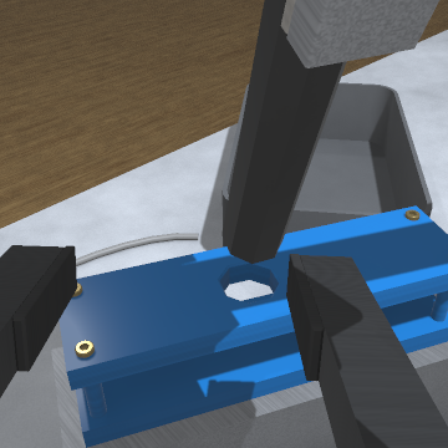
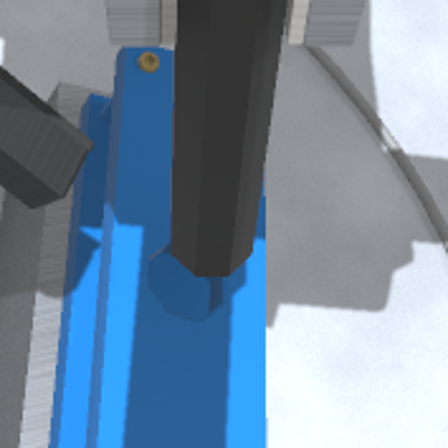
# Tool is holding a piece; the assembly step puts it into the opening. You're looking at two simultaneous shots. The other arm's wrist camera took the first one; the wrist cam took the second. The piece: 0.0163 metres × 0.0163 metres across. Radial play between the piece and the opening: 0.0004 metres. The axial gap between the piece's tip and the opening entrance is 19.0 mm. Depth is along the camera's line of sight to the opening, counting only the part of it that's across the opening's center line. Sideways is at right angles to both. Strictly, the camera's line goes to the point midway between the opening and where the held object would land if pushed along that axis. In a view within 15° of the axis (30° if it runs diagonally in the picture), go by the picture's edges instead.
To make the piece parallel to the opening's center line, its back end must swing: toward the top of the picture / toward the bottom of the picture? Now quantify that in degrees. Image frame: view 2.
down, 17°
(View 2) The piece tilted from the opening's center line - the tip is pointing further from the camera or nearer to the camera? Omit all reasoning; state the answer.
further
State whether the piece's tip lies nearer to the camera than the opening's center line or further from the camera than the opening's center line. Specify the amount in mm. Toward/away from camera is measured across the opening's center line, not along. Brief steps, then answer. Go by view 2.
View 2: tip at [210, 238], opening at [187, 278]
View 1: tip at [252, 237], opening at [249, 280]
Let g be the gap along the axis, d the offset away from view 2's camera, and s the offset downward in view 2
s ≈ -2.4 mm
In view 2 it looks 8.9 mm out along the axis: 0.53 g + 0.85 d + 0.01 s = 8.9
In view 1 it looks 12.4 mm out along the axis: 0.74 g + 0.19 d + 0.64 s = 12.4
Solving: g = 19.2 mm, d = -1.5 mm
=> nearer, 1.5 mm
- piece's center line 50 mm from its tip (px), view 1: [286, 111]
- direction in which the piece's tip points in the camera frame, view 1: [-0.10, 0.55, 0.83]
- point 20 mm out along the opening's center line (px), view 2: [224, 241]
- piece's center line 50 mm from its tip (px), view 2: [221, 105]
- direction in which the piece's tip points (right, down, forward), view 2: [0.00, 0.61, 0.79]
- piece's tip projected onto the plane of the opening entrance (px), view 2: [175, 273]
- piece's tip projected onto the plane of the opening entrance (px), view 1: [250, 286]
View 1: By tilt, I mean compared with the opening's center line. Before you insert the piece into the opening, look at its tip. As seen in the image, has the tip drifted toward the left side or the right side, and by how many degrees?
The left side, 7 degrees
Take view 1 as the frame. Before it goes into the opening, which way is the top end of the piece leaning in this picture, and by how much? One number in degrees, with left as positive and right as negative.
-7°
